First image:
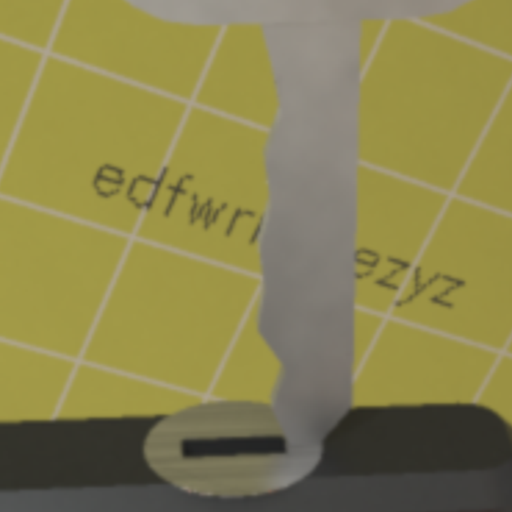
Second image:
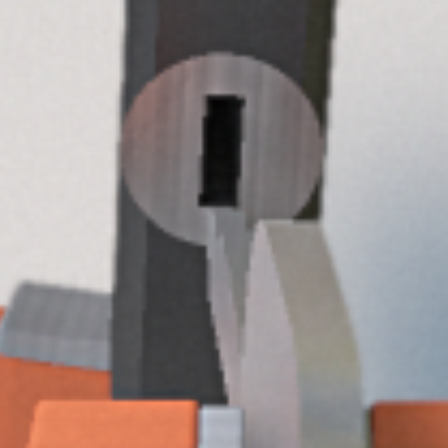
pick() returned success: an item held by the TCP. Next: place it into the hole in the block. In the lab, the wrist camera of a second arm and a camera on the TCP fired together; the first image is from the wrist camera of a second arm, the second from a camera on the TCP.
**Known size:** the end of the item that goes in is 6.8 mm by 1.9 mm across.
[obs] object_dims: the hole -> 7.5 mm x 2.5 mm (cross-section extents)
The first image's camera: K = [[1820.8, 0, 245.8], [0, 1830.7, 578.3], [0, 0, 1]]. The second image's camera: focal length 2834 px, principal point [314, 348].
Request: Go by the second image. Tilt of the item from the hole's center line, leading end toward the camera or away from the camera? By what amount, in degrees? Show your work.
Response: If it were straight, the item would be seen about 20° from end-on
It's seen about 21° from end-on
Its rear end leans 21 - 20 = 1° away from the camera, so its leading end points toward the camera
Final answer: 1 deg toward

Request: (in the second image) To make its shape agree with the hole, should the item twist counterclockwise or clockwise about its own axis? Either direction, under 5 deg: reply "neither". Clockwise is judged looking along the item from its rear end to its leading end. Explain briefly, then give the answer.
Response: Across its leading end, its midline runs from [208, 227] to [238, 228]
Matched to the hole, that would run from [208, 227] to [238, 228]
So it's rolled about 0°
Final answer: neither

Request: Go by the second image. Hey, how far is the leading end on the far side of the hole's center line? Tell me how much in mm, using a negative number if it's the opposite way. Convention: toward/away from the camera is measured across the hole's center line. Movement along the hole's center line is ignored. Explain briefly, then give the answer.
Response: The second image: leading end at [223, 227], hole at [221, 151]
The first image: leading end at [303, 438], hole at [233, 446]
Let g be the gap along the axis, d the offset away from the second image's camera, and s the offset to the right in the second image
s ≈ -0.2 mm
In the second image it looks 4.9 mm out along the axis: 0.32 g + 0.95 d = 4.9
In the first image it looks 0.5 mm out along the axis: 0.85 g + 0.09 d + 0.52 s = 0.5
Solving: g = 0.2 mm, d = 5.1 mm
Final answer: 5.1
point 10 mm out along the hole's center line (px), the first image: [231, 322]
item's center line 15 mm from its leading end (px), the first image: [304, 242]
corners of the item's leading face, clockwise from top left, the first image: [287, 432], [316, 431], [318, 444], [290, 445]
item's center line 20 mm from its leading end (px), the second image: [249, 349]
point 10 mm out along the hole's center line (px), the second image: [225, 205]
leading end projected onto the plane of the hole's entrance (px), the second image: [223, 226]
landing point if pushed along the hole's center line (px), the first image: [303, 441]
